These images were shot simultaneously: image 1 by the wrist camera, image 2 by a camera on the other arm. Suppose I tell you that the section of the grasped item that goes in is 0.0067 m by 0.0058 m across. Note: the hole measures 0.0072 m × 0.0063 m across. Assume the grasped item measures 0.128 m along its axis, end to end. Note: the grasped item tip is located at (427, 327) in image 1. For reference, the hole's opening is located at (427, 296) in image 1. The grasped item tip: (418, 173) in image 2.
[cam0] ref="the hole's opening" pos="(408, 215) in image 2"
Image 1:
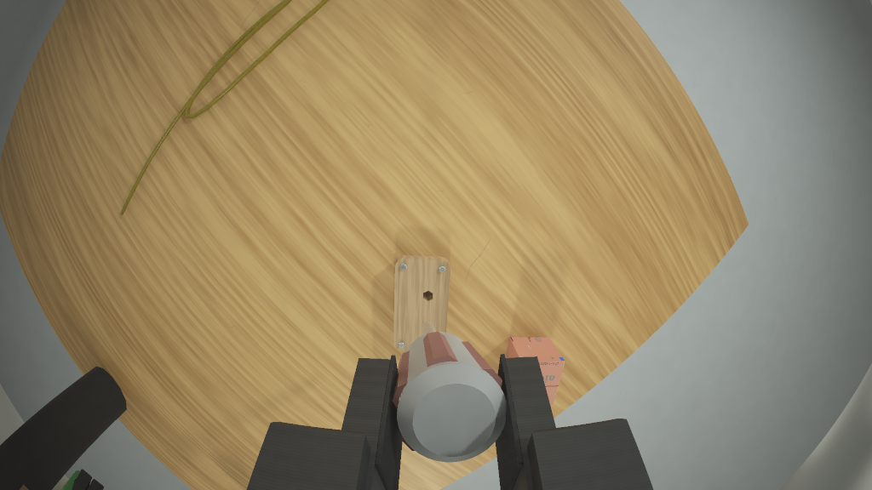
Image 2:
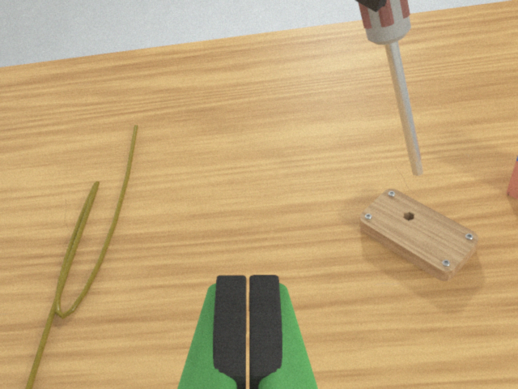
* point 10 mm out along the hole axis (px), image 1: (427, 301)
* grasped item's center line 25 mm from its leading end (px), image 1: (429, 334)
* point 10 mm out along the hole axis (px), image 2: (409, 205)
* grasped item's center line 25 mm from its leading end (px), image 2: (410, 136)
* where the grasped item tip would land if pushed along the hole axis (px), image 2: (412, 218)
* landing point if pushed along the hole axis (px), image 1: (427, 300)
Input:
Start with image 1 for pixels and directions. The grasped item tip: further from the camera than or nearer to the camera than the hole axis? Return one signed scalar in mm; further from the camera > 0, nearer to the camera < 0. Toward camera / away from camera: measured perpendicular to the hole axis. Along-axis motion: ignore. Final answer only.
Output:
3.0
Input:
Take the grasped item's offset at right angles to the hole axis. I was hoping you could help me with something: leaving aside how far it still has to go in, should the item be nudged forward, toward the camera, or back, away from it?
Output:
forward
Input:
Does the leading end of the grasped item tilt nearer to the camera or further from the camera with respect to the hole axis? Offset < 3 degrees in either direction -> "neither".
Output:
further
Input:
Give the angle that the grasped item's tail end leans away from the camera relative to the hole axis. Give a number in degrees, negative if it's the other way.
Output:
-18
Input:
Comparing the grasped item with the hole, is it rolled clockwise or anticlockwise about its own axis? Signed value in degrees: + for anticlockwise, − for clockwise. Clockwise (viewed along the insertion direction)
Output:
5
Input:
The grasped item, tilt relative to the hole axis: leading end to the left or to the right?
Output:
left
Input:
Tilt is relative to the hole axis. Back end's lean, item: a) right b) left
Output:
a
